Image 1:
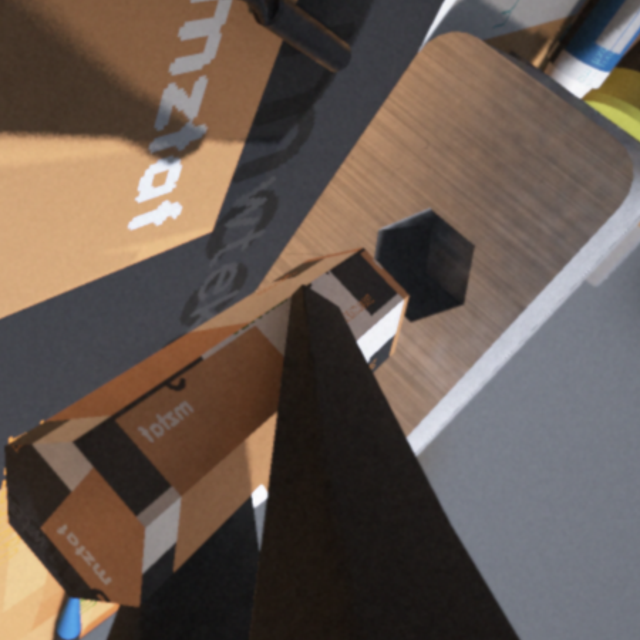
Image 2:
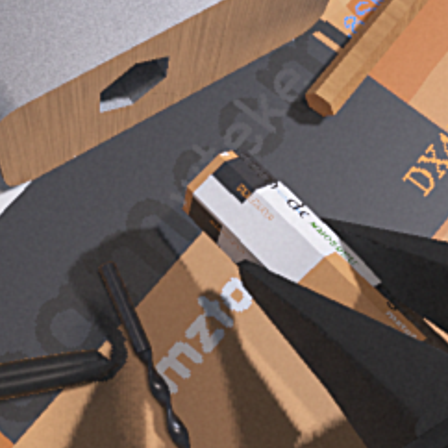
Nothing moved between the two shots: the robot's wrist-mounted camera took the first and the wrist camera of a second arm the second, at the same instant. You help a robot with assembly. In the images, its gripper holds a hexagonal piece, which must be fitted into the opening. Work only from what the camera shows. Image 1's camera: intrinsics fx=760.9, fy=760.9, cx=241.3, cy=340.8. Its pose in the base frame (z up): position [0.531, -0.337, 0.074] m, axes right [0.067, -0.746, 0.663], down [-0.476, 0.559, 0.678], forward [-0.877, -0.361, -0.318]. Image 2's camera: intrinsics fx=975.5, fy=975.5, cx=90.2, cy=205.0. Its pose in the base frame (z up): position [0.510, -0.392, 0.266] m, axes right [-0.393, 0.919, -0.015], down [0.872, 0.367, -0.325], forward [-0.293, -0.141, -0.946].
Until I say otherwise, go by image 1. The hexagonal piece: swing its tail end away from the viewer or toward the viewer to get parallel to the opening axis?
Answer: Toward
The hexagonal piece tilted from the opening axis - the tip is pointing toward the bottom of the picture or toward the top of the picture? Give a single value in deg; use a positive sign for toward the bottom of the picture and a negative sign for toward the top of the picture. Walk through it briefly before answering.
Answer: Tip at (350, 305)
50 mm back along its center line: (172, 445)
If it were straight, that would be at (159, 358)
The difference has a component of 88.9 px toward the bottom of the picture
At about 8.58 px/mm, that's 88.9 / 8.58 = 10.4 mm
Its tail end leans asin(10.4 / 50) = 12° that way, so its tip points toward the top of the picture
Final answer: -12
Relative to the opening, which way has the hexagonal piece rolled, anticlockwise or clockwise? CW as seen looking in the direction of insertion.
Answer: Clockwise
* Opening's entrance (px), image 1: (420, 266)
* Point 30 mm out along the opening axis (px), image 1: (355, 280)
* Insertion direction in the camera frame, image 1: [0.56, -0.16, 0.82]
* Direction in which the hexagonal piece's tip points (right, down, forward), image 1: [0.53, -0.37, 0.76]
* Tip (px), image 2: (212, 178)
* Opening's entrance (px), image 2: (134, 84)
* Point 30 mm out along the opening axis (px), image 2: (196, 179)
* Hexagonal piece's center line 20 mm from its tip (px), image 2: (269, 235)
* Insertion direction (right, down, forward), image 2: [-0.50, -0.82, 0.29]
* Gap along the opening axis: 32.7 mm
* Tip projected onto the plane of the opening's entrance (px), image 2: (143, 74)
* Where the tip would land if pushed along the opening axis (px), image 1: (421, 285)
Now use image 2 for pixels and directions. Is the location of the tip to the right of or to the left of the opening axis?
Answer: Right
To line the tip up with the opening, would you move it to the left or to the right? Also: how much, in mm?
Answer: 3.4 mm left
